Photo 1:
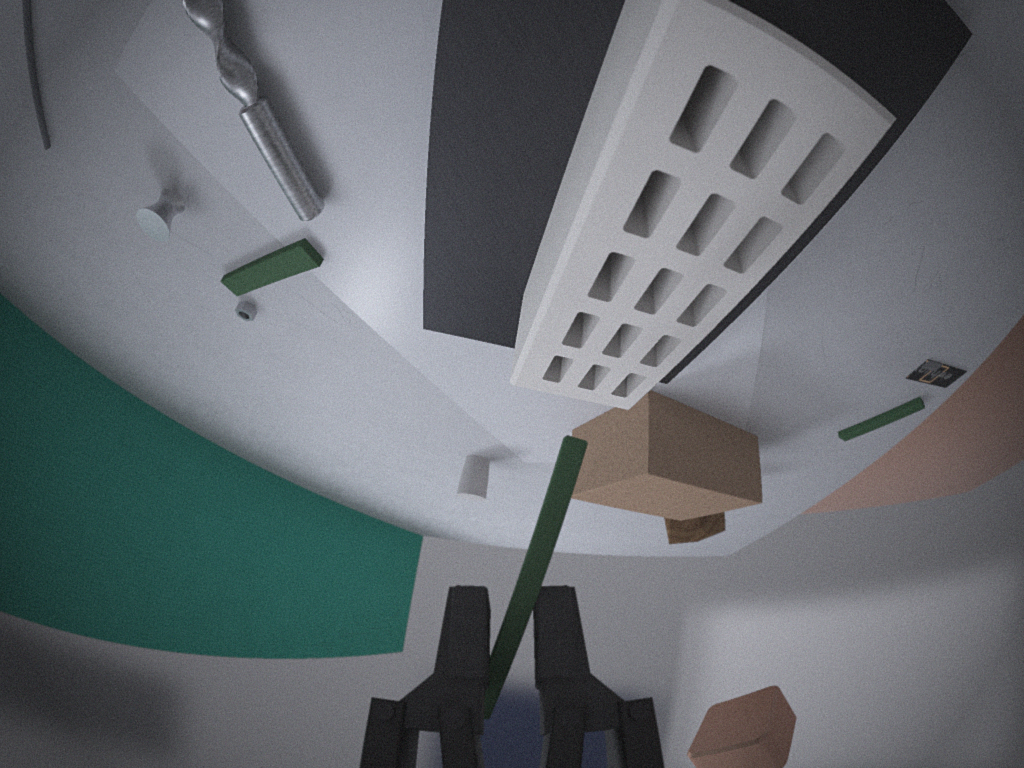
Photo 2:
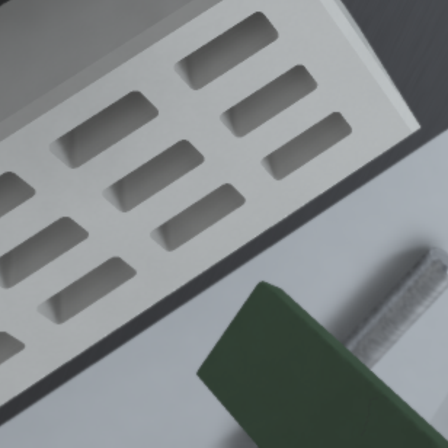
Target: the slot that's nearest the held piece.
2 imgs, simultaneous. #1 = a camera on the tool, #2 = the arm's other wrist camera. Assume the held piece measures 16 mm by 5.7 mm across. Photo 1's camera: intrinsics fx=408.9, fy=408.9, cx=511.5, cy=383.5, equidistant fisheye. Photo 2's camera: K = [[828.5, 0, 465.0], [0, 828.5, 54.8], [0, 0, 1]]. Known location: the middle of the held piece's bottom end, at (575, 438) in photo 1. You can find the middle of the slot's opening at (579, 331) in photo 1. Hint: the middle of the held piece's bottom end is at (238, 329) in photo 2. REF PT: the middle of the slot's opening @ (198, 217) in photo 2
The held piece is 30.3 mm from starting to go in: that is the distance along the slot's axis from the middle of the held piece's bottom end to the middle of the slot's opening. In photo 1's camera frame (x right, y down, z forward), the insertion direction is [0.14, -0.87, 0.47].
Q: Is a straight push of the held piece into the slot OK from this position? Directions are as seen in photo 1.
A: Not yet. Tilt the held piece's tail end 12 deg right and 19 deg to the near side, pivoting on its leading end. Turn it 12 deg clockwise, as seen from its tail end. Move the held piece 0.8 mm left and 3.8 mm to the near side. Then guide it straight in.

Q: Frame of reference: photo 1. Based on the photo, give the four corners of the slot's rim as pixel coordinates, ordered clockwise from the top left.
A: (578, 311), (601, 316), (581, 349), (560, 344)

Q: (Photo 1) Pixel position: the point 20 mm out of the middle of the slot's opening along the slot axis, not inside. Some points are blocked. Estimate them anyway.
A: (575, 395)

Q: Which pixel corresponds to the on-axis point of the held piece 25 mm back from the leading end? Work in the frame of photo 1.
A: (545, 533)

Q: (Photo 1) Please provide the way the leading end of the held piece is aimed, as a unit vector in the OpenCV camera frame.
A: [0.30, -0.95, 0.13]

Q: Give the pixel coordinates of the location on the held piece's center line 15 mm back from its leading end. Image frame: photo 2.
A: (296, 388)

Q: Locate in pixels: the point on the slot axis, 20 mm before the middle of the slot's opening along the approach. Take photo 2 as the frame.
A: (215, 298)

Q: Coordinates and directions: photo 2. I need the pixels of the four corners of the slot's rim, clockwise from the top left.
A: (146, 234), (228, 181), (248, 201), (169, 253)

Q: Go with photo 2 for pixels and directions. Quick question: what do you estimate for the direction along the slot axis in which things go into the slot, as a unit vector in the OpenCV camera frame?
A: [-0.39, -0.49, 0.78]

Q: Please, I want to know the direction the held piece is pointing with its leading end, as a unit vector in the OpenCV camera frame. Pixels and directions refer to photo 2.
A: [-0.70, -0.33, 0.63]

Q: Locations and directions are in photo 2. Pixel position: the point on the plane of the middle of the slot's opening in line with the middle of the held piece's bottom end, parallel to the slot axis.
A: (208, 201)

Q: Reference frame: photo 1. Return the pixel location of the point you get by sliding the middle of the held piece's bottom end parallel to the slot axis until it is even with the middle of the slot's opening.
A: (582, 339)
